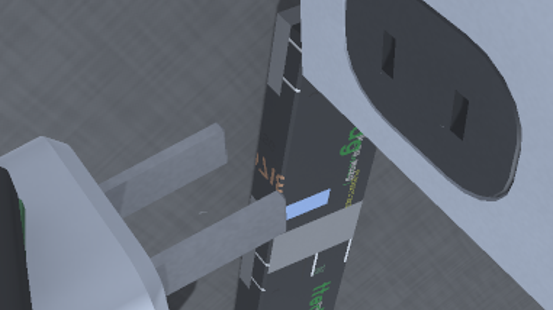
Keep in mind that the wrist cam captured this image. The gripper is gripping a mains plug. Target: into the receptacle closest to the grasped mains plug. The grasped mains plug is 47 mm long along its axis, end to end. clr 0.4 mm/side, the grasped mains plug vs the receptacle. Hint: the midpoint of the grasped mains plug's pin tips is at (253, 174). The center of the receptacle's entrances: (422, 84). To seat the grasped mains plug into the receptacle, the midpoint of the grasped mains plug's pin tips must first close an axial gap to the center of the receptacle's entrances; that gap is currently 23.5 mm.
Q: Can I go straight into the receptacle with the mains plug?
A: Yes. It's lined up and straight, so slide it straight in.
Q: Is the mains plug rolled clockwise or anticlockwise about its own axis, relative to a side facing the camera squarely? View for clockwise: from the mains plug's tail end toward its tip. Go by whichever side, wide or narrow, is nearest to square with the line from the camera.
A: Anticlockwise
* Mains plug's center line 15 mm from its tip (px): (142, 233)
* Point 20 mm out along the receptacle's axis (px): (278, 161)
